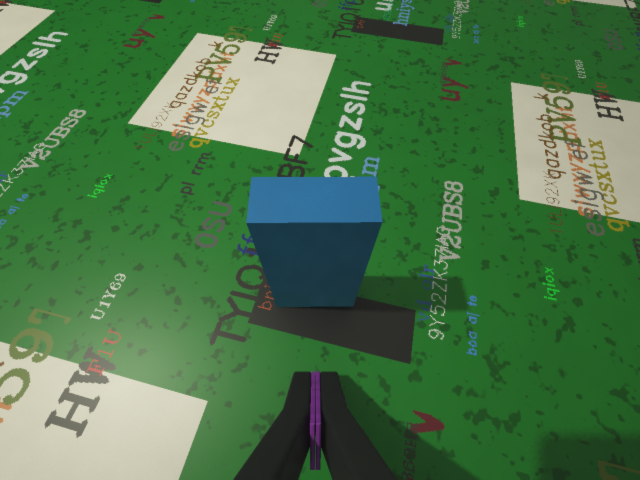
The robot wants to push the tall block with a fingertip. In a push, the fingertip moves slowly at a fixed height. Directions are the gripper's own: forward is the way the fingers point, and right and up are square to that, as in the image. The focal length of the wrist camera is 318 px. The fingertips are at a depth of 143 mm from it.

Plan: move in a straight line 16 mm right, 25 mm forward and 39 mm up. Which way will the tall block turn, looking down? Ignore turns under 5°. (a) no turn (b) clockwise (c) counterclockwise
c

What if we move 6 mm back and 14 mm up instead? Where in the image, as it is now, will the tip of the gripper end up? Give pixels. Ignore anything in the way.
(316, 365)

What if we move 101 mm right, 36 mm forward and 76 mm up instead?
(498, 221)

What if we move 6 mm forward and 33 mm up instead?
(316, 312)
